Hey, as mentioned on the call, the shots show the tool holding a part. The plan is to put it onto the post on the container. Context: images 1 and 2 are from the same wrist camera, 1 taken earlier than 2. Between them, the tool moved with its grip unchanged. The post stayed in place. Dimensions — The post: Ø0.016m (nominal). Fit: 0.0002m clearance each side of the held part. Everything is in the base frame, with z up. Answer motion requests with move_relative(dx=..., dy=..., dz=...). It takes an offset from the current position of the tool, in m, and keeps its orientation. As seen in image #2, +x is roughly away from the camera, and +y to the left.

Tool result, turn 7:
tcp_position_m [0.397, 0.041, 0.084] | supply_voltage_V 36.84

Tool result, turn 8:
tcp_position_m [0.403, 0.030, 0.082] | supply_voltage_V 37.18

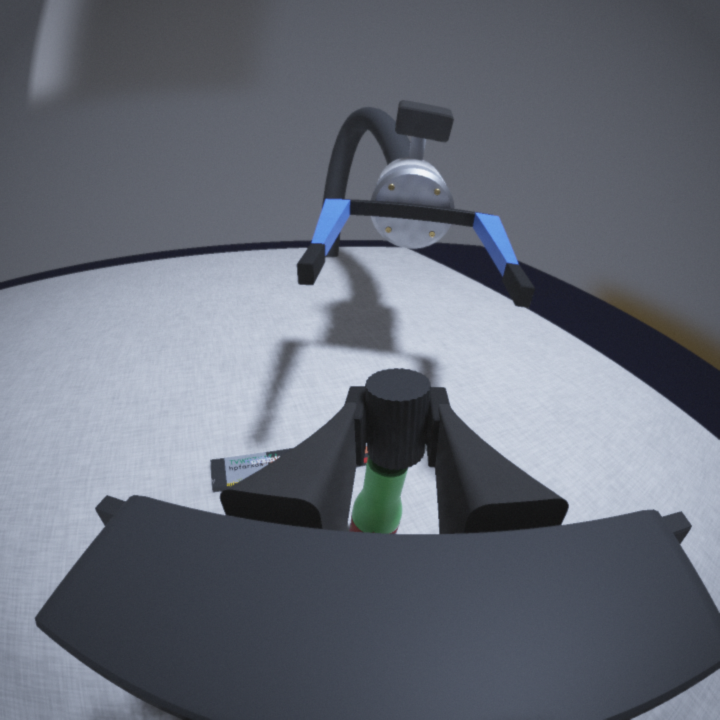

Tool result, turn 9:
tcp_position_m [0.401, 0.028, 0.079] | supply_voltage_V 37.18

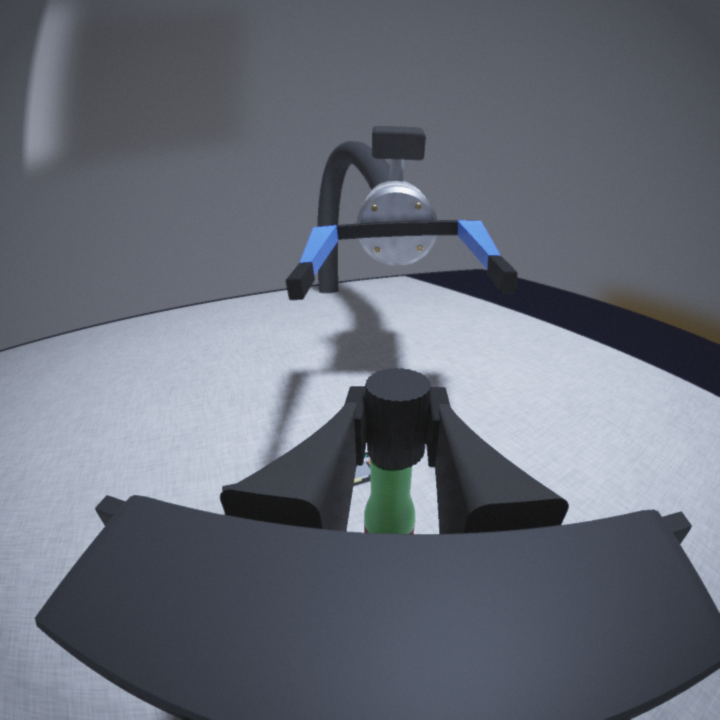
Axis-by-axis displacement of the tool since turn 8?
[-0.002, -0.002, -0.003]
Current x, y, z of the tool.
[0.401, 0.028, 0.079]
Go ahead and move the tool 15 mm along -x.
move_relative(dx=-0.015, dy=0.000, dz=0.000)
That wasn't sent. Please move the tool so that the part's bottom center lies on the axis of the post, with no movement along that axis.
move_relative(dx=0.003, dy=0.001, dz=0.000)
